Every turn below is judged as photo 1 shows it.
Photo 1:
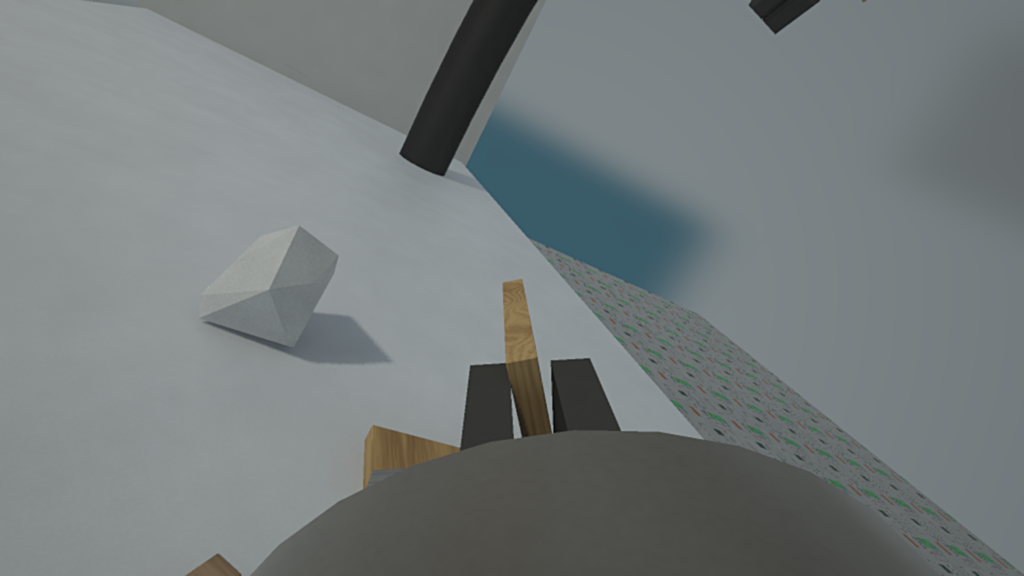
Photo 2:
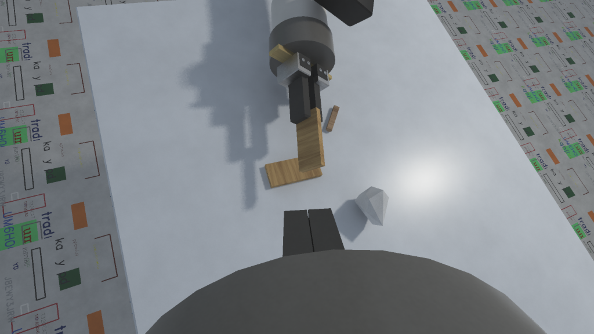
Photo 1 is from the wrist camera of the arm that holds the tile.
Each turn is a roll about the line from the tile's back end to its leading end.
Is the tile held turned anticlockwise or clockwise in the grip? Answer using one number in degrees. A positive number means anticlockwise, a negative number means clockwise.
8
